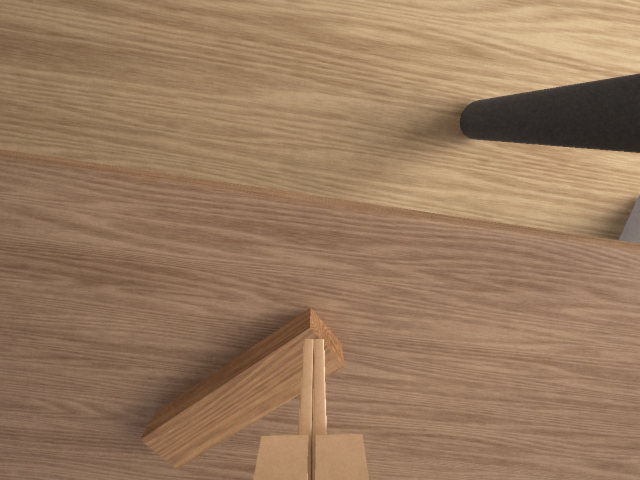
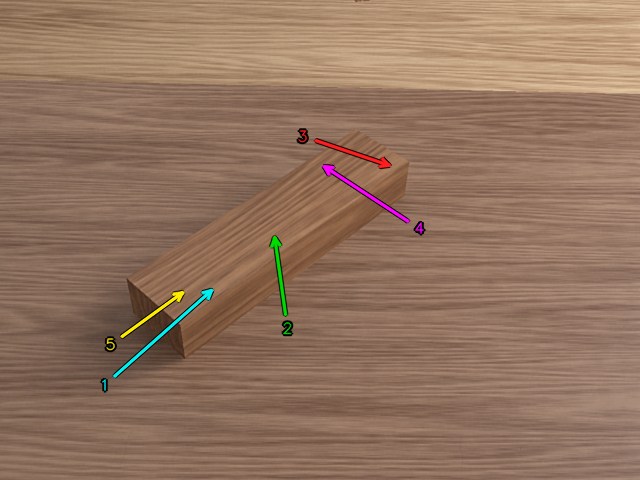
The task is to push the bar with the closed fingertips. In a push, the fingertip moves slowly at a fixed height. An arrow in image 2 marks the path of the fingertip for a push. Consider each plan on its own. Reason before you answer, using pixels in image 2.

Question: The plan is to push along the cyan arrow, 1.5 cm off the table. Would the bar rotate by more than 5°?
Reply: Center of mass: (278, 233)
Path: (114, 376) to (211, 290)
The line of the push goes through the center of mass.
That leaves almost no lever to turn it.
Answer: No

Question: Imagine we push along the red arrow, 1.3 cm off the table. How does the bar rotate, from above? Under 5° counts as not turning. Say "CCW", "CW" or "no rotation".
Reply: Center of mass: (278, 233)
Path: (316, 140) to (388, 165)
Looking along the push, its line passes 8.2 cm left of the center of mass.
Pushing on the left turns it clockwise.
Answer: CW
